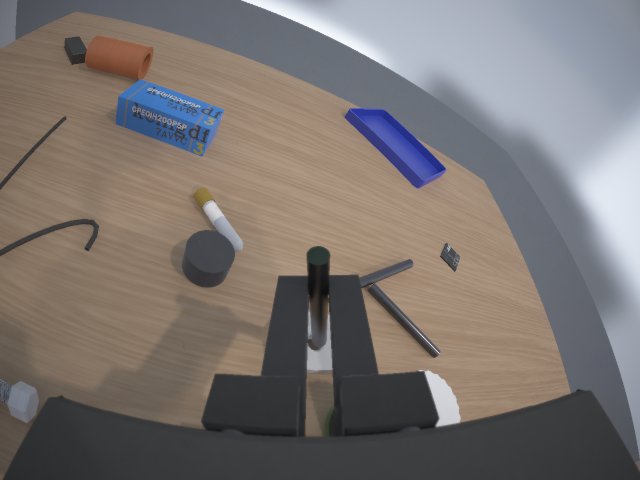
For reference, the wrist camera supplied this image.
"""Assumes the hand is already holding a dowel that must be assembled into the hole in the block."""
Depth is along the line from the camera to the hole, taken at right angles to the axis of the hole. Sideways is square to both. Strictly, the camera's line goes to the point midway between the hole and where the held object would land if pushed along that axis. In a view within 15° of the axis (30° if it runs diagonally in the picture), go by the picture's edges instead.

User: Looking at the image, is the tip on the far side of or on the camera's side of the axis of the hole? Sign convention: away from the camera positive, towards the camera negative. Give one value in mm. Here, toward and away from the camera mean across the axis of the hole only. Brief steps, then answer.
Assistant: Tip at (319, 340), hole at (315, 342)
Gap along the axis ≈ 4.1 mm
Pushed straight in, it lands at (315, 342)
Its miss has a component of 0.2 px away from the camera
Scale that way ≈ 1.46 px/mm
Offset = 0.2 / 1.46 = 0.1 mm
Final answer: 0.1
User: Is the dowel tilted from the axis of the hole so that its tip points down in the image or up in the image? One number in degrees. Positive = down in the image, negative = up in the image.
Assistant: 18
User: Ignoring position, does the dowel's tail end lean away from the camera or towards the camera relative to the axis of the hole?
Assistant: towards
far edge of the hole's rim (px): (320, 338)
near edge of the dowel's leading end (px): (313, 345)
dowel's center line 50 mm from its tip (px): (318, 295)
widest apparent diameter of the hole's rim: 16 px
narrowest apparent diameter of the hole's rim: 13 px
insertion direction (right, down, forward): [-0.46, 0.58, 0.67]
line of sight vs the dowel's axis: 22°
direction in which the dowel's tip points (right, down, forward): [0.00, 0.65, 0.76]
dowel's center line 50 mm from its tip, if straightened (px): (371, 300)
